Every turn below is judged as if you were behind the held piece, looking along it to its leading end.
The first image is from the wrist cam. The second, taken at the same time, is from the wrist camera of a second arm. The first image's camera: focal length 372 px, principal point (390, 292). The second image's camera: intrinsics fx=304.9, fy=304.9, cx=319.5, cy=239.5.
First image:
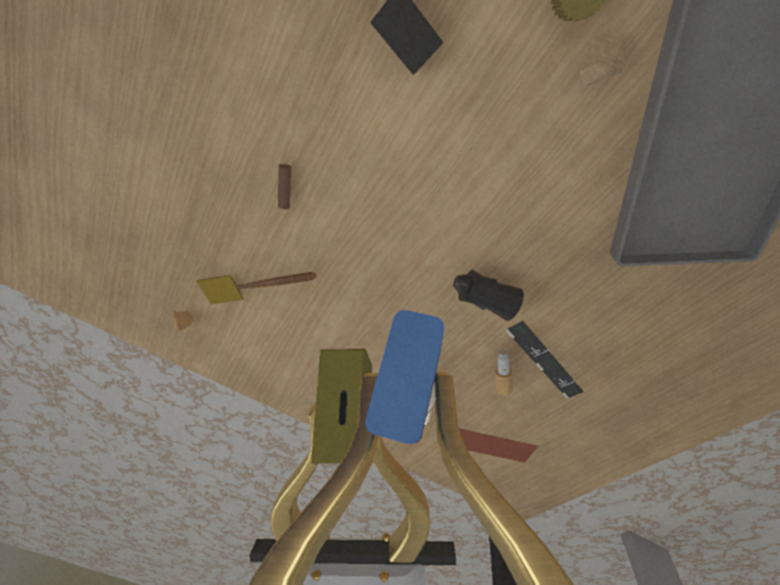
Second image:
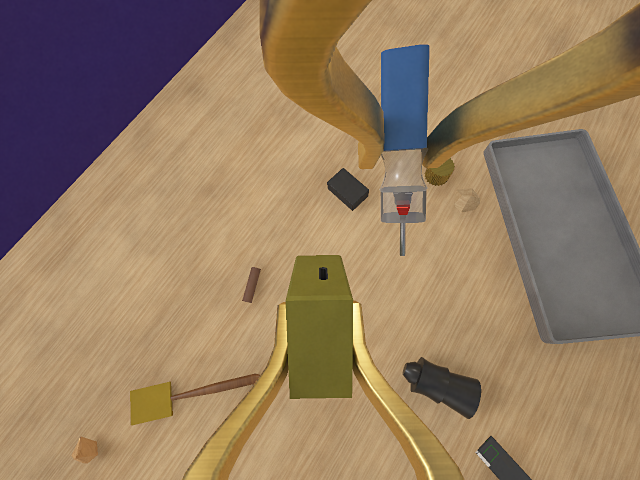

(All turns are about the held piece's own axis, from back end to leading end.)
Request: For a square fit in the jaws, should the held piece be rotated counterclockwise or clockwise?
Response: Counterclockwise

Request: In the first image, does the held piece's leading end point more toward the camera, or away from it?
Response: Away
